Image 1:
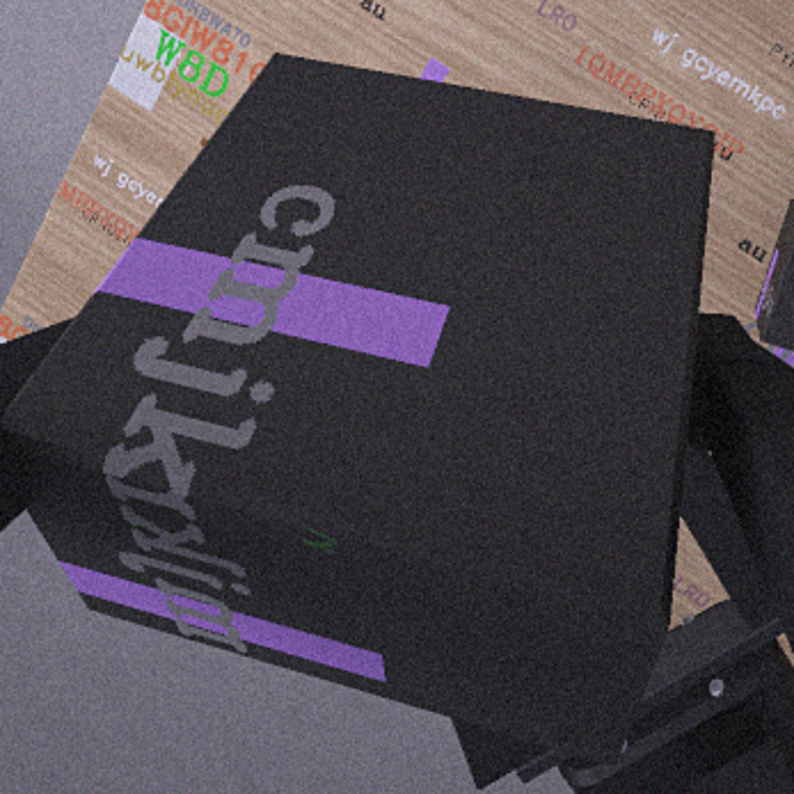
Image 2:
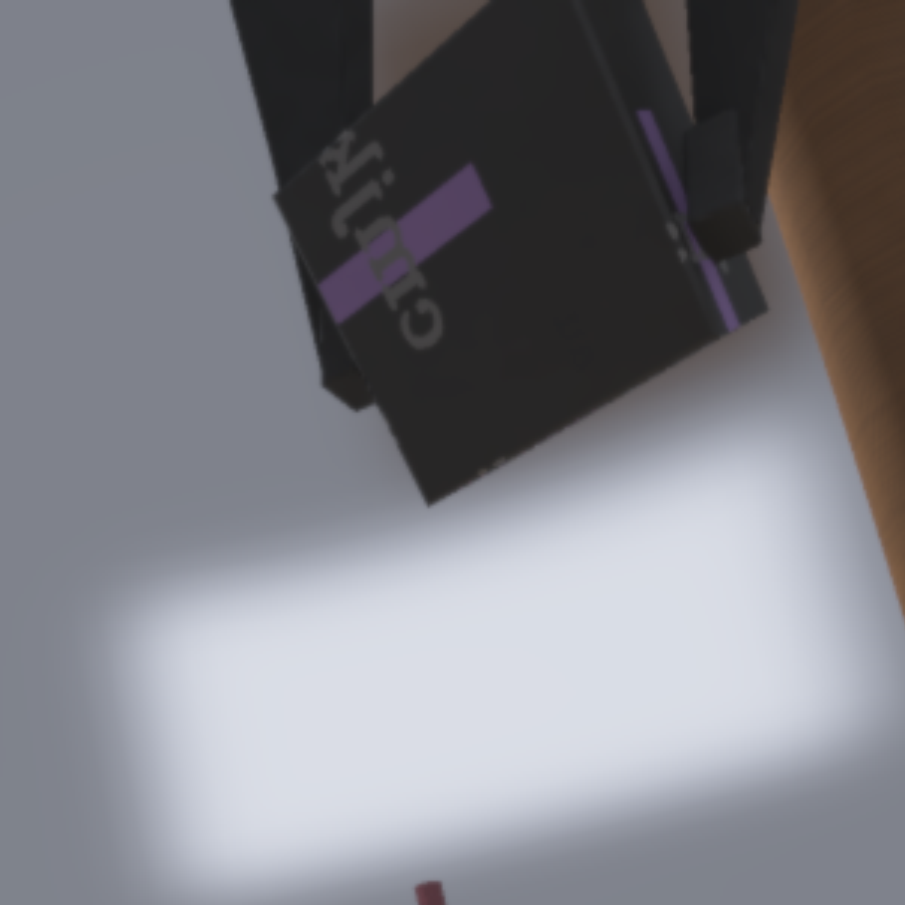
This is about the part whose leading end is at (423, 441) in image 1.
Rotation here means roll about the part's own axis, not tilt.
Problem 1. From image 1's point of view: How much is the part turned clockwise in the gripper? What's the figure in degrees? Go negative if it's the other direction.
10
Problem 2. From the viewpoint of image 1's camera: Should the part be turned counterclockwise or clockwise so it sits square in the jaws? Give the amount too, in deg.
10° counterclockwise
